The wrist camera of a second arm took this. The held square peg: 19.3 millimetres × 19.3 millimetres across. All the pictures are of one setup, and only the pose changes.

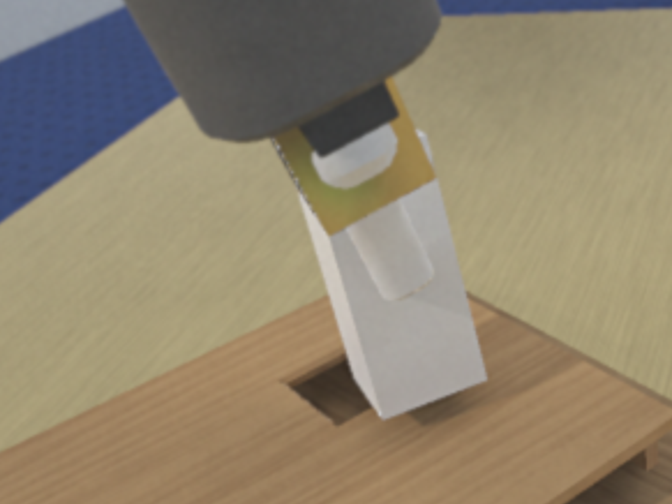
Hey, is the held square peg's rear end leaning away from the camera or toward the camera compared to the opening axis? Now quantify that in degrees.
8° away

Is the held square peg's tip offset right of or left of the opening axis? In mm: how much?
11.3 mm right
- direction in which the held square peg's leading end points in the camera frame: [0.21, 0.90, 0.38]
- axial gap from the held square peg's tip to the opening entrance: 3.9 mm

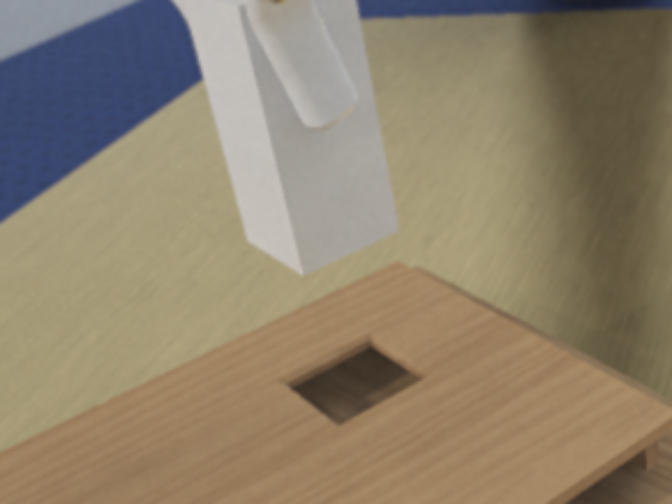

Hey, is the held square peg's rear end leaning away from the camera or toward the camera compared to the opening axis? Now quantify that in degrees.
0°

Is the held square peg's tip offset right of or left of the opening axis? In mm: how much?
0.0 mm
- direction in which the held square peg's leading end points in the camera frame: [0.12, 0.86, 0.50]
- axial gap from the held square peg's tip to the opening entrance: 29.9 mm

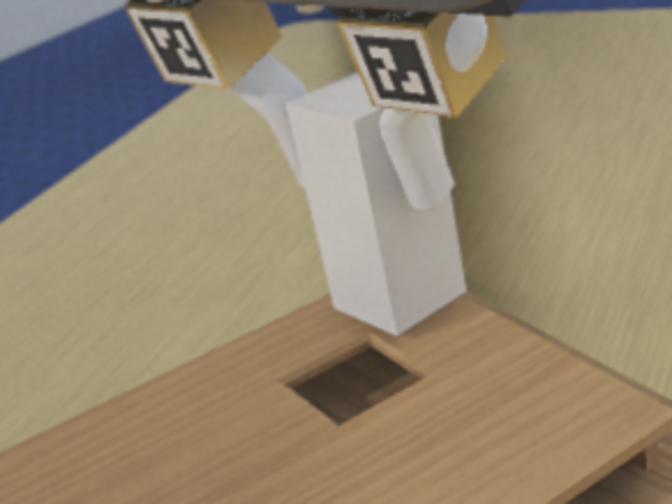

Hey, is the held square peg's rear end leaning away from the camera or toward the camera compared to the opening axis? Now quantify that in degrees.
0°

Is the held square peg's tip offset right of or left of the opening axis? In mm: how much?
11.7 mm right
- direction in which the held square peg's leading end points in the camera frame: [0.13, 0.86, 0.50]
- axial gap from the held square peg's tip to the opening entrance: 2.5 mm

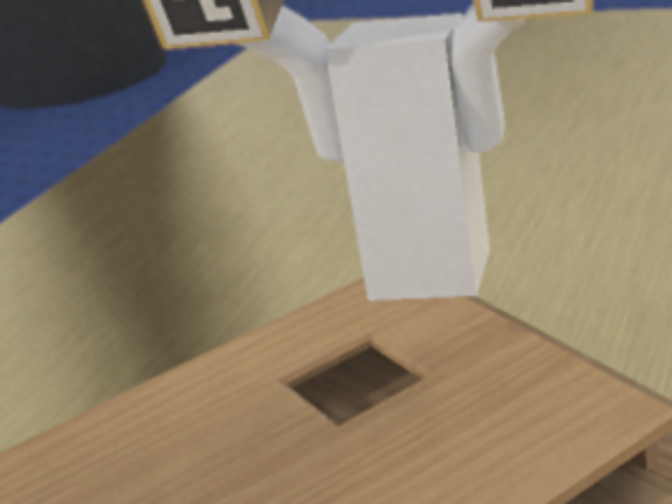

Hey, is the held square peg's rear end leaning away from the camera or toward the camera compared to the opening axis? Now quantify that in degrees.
5° away

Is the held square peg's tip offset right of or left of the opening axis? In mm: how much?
17.5 mm right
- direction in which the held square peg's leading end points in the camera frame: [0.10, 0.90, 0.42]
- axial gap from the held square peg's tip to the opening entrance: 17.5 mm
